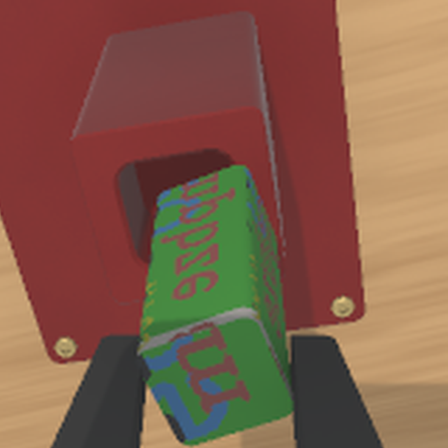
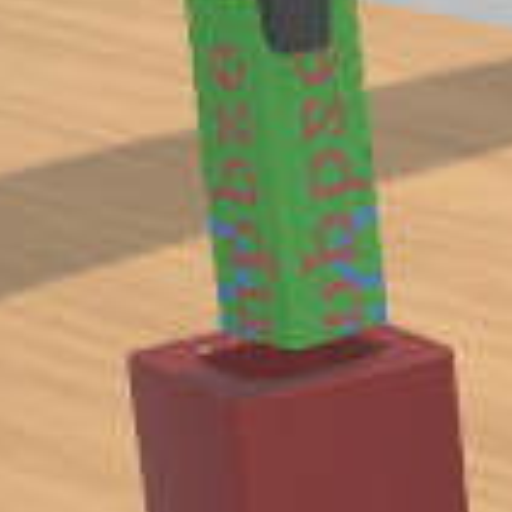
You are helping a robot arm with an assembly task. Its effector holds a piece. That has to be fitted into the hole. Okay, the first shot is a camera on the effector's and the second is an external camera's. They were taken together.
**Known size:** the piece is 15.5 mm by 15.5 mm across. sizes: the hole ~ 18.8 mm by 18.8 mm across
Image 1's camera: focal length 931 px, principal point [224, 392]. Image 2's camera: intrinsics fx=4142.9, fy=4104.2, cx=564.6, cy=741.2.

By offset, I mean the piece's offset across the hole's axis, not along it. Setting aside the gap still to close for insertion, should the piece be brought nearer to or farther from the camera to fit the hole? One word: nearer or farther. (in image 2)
farther
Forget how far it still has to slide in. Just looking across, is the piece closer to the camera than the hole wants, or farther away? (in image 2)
closer
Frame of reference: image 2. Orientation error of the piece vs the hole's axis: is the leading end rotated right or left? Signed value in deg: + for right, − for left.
0
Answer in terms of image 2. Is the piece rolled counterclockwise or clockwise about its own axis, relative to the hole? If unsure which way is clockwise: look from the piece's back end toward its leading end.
counterclockwise
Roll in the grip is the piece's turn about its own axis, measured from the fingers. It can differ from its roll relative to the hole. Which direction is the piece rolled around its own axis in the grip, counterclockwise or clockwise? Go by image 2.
counterclockwise
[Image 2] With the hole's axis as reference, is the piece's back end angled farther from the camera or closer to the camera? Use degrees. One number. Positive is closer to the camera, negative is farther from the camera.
0
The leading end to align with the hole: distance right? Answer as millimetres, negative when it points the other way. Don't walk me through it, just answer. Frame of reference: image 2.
-2.4
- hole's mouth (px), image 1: [182, 212]
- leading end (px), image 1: [217, 220]
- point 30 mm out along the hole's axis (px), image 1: [174, 305]
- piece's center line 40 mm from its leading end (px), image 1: [216, 359]
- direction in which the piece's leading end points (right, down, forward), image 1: [0.00, -0.59, 0.81]
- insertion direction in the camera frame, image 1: [0.00, -0.59, 0.81]
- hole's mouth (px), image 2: [288, 351]
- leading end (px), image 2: [304, 325]
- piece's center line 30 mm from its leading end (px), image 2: [279, 85]
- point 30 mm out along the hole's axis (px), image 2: [262, 115]
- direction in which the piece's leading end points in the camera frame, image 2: [0.08, 0.93, 0.37]
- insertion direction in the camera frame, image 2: [0.08, 0.93, 0.37]
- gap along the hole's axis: 4.6 mm
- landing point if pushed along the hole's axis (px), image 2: [308, 361]
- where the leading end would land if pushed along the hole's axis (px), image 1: [217, 208]
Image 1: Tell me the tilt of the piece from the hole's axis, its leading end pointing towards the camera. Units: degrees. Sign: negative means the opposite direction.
0
